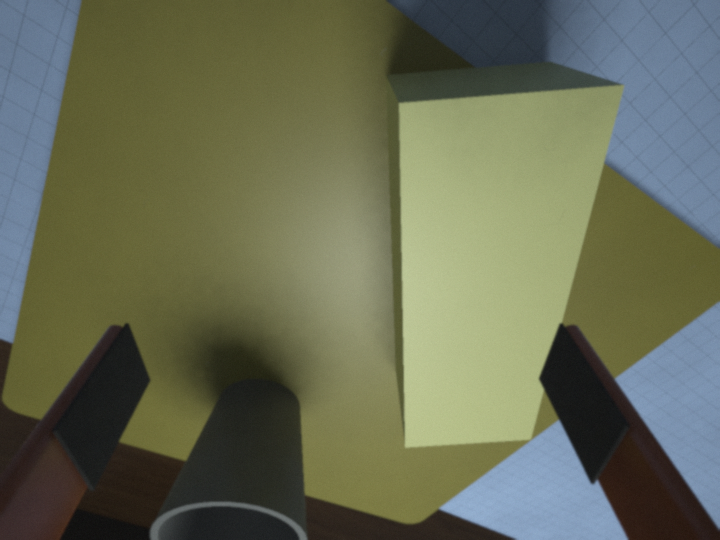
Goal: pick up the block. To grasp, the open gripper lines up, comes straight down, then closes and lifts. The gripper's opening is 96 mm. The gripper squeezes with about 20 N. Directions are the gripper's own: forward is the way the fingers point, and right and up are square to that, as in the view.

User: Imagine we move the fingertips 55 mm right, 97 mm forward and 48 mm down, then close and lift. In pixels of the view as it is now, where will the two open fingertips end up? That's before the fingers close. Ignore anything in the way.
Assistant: (361, 281) and (551, 282)

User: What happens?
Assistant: It's held firmly, and lifts cleanly.
